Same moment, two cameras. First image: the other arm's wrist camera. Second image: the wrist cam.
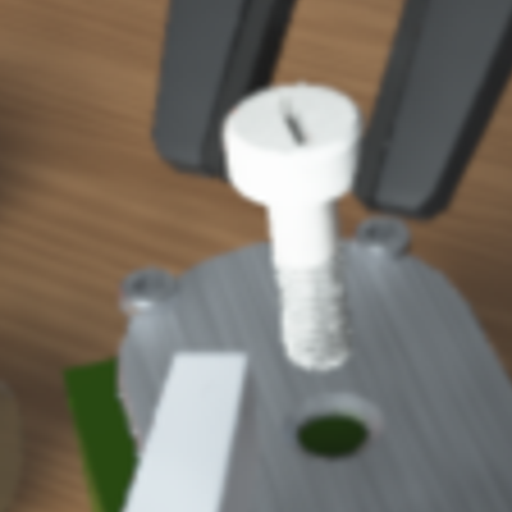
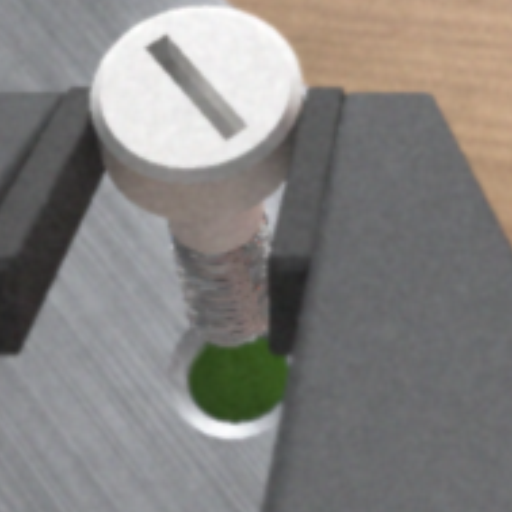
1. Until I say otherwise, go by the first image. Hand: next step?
It's lined up and straight, so push it straight in.
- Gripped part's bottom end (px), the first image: x=320, y=348
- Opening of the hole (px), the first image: x=332, y=426
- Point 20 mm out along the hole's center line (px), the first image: x=315, y=256
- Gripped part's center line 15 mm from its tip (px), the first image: x=304, y=214
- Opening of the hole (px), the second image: x=237, y=370
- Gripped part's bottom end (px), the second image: x=231, y=305
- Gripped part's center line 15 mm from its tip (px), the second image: x=211, y=181
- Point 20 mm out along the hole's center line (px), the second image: x=208, y=220
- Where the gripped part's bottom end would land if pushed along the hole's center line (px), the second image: x=244, y=371
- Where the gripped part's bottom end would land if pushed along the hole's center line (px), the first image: x=328, y=425
